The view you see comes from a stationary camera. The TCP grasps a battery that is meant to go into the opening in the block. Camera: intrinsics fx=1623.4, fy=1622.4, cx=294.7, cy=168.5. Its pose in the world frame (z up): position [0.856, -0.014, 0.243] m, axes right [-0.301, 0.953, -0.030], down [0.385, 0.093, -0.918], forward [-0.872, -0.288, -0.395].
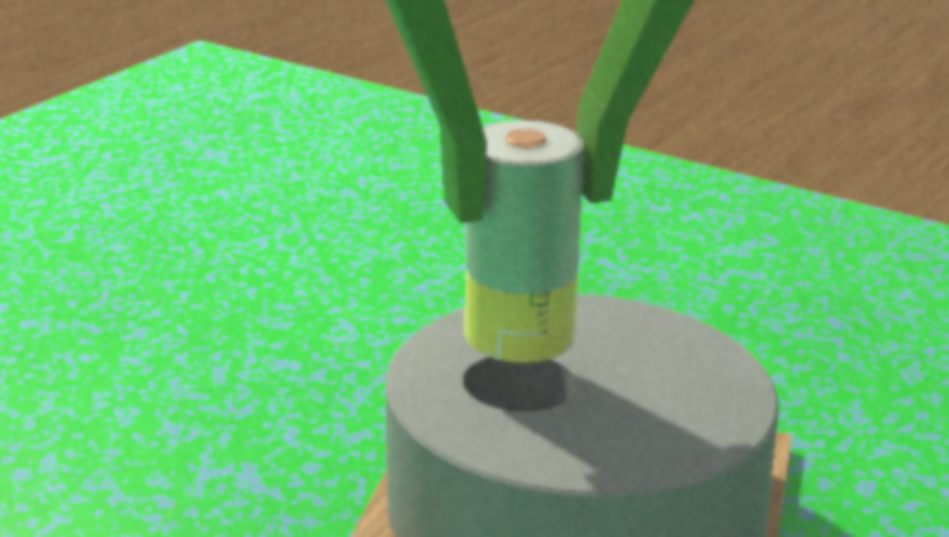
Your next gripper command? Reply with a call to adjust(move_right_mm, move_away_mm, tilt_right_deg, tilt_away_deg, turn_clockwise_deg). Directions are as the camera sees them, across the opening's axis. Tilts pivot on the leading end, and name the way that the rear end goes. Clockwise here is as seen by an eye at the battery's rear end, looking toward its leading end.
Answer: adjust(0.1, -0.3, 0, 0, 0)

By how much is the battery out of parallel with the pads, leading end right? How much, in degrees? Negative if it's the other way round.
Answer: 0

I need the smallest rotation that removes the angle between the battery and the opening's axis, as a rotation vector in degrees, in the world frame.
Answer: [0, 0, 0]

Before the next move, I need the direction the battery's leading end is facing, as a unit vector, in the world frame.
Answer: [0.00, 0.00, -1.00]
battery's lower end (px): (519, 335)
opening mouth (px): (519, 381)
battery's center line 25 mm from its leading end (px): (522, 240)
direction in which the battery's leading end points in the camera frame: [0.03, 0.92, 0.40]
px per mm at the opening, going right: 4.2
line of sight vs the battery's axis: 61°

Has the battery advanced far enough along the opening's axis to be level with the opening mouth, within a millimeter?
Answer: no
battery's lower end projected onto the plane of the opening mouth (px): (518, 380)
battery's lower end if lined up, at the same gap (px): (520, 336)
